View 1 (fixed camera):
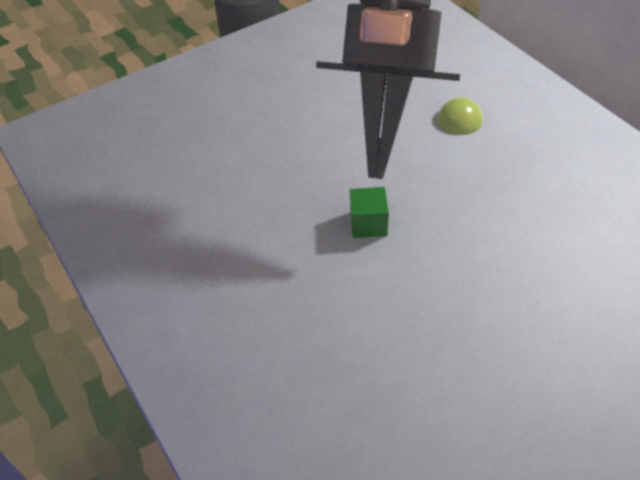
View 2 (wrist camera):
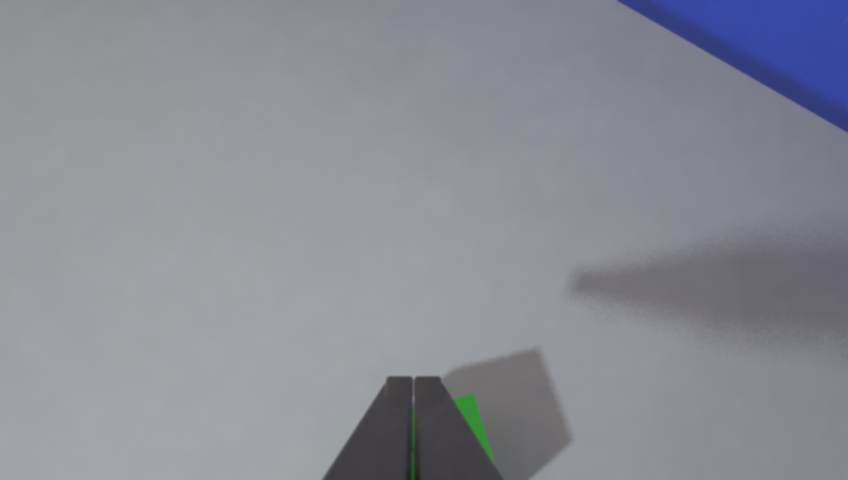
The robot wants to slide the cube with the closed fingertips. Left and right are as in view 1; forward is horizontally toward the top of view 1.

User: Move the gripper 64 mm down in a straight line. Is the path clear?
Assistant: No
